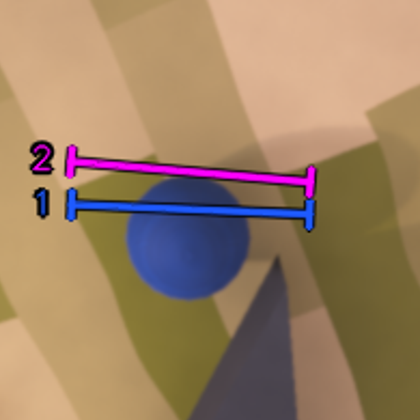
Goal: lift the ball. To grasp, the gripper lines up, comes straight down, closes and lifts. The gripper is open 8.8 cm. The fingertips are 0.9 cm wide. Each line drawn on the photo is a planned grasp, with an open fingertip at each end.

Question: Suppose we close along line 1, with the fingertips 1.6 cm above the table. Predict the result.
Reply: It's held firmly, and lifts cleanly.
